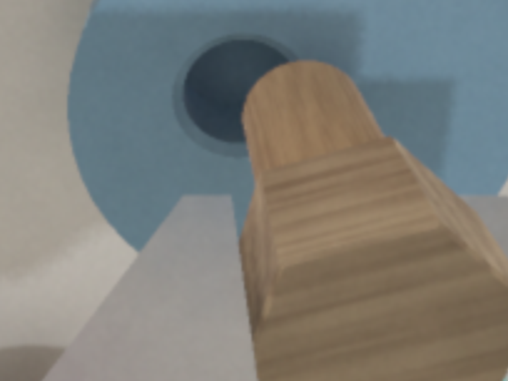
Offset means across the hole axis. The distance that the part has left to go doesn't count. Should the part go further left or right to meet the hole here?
left

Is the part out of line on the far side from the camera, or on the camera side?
On the far side from the camera, 4 mm.

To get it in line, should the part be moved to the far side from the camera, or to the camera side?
To the camera side, 4 mm.
